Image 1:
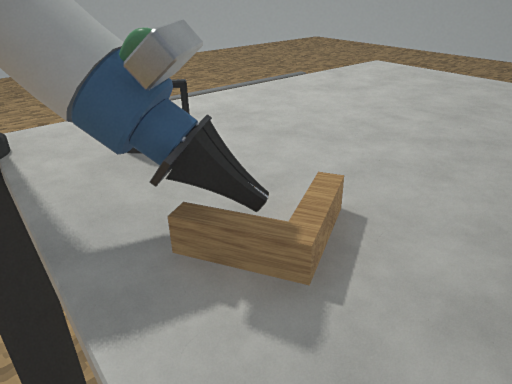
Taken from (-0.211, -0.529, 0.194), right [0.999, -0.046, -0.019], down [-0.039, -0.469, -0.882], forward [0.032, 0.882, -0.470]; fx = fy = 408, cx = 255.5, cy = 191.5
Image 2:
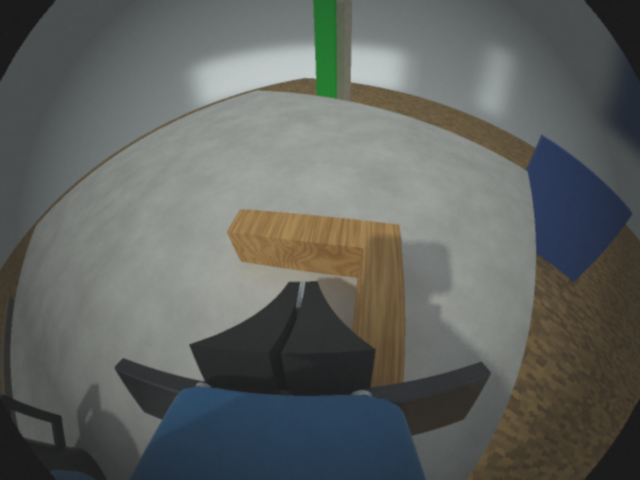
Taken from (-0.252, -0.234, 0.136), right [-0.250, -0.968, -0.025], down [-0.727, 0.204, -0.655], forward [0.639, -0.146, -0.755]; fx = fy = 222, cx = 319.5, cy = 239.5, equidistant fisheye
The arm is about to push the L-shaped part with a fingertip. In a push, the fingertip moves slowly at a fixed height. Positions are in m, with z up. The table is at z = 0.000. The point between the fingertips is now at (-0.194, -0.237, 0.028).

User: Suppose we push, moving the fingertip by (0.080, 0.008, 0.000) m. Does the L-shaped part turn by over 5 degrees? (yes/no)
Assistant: yes

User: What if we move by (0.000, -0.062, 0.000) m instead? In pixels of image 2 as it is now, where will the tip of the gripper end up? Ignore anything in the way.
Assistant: (403, 266)

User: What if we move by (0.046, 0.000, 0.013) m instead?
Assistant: (287, 218)

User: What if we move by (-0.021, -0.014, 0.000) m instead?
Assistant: (338, 320)

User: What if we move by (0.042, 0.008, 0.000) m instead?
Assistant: (278, 239)

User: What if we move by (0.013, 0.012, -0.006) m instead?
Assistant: (281, 282)
